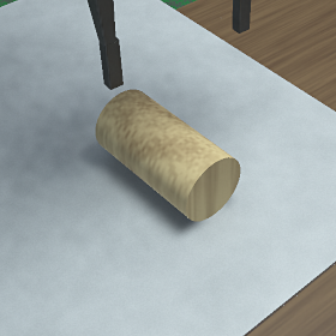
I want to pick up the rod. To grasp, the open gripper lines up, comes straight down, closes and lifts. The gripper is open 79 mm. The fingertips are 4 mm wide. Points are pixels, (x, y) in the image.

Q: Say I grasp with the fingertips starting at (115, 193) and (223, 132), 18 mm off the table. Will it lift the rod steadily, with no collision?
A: Yes
